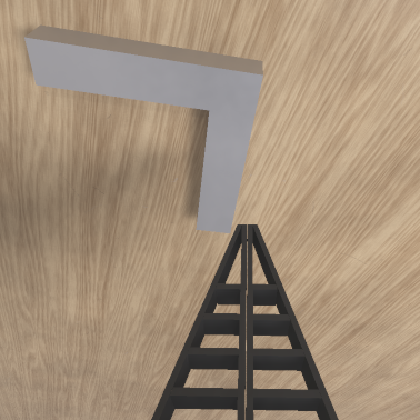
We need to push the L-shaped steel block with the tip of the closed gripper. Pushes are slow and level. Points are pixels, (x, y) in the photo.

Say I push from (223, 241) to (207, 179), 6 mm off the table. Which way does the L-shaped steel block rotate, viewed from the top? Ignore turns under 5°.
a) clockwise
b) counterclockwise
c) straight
c
